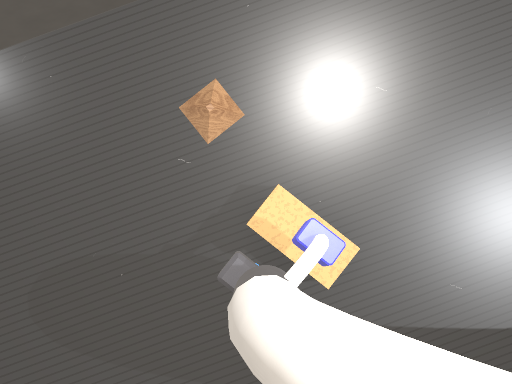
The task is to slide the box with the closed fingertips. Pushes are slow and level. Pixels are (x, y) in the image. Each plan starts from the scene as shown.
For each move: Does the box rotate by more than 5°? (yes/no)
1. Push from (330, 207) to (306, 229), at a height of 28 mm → no
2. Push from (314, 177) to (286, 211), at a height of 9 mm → yes
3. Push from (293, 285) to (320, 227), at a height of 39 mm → yes
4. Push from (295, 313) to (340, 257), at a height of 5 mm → yes
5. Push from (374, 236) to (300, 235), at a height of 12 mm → yes
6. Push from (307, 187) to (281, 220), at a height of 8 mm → yes
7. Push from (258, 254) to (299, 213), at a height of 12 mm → yes
